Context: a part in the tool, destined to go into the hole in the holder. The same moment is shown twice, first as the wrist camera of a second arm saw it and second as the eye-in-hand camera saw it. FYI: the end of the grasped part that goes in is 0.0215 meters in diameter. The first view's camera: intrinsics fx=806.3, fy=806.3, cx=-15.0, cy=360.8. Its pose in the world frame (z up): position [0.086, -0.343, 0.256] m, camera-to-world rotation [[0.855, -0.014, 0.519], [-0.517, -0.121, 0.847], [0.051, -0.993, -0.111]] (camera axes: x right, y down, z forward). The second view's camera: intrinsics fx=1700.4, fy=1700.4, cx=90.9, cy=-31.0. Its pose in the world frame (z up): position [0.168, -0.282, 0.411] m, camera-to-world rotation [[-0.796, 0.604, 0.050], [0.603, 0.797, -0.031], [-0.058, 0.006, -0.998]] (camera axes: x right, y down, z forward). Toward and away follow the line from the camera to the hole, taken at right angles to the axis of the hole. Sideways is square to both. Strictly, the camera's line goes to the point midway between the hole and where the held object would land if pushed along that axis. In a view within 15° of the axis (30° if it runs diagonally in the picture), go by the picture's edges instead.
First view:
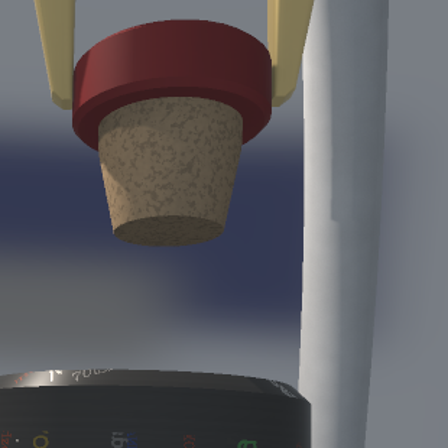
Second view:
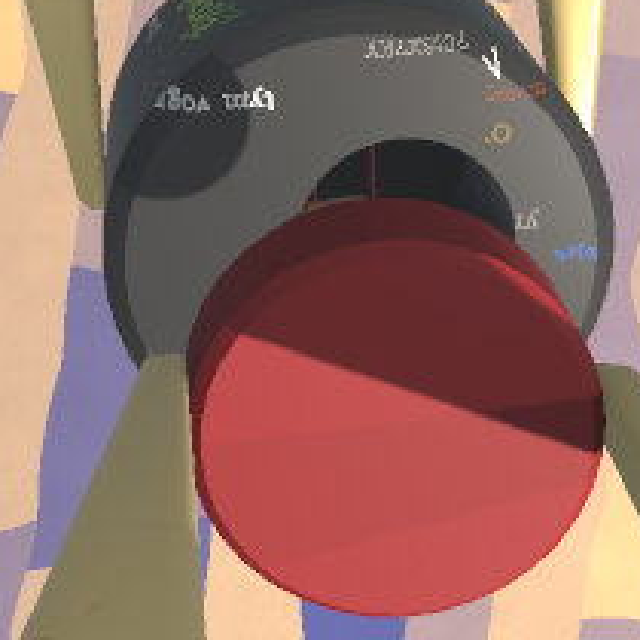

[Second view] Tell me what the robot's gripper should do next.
Move the part 6.1 mm right and 8.4 mm away from the camera. Then slide it straight in.
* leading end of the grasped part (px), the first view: (168, 232)
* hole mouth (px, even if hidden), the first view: (106, 385)
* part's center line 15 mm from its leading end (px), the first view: (169, 138)
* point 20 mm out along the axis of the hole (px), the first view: (108, 262)
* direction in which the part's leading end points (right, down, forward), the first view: [-0.04, 0.99, -0.13]
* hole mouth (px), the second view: (405, 242)
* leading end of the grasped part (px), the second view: (350, 285)
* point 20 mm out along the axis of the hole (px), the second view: (440, 330)
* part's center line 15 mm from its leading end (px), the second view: (374, 365)
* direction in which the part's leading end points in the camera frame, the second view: [0.02, -0.24, 0.97]
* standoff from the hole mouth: 23.3 mm
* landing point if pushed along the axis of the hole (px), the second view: (321, 187)
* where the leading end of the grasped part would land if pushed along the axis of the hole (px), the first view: (166, 383)
